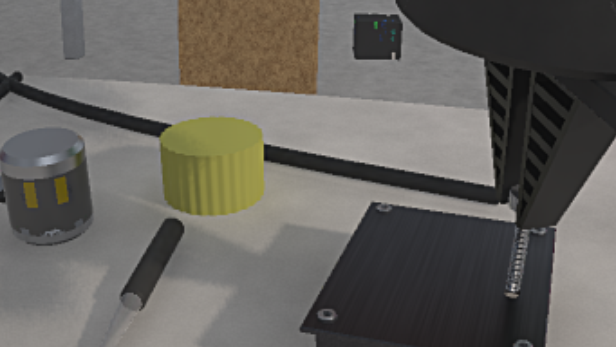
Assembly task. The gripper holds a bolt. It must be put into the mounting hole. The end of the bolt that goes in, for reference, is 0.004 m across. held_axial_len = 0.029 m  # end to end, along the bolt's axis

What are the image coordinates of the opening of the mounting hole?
[512, 292]
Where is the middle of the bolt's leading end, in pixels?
[512, 288]
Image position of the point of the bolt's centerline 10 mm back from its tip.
[517, 257]
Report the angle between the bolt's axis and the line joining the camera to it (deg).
55.3
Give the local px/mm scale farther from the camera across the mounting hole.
2.0
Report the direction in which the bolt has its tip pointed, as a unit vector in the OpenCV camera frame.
[-0.12, 0.88, 0.45]
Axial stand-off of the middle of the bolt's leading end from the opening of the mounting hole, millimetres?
1.5 mm
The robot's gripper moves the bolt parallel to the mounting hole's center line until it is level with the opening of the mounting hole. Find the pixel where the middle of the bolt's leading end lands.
[512, 292]
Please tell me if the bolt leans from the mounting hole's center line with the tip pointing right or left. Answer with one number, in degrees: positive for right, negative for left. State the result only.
-1.6
